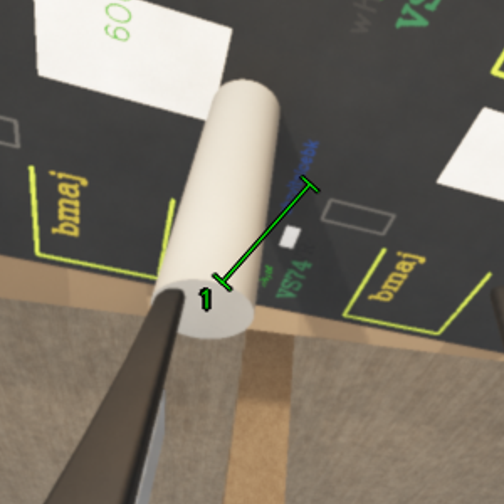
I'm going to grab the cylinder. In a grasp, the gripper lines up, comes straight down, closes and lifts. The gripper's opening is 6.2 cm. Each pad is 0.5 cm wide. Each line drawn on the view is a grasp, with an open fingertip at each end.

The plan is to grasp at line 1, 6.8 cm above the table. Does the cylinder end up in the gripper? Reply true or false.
false
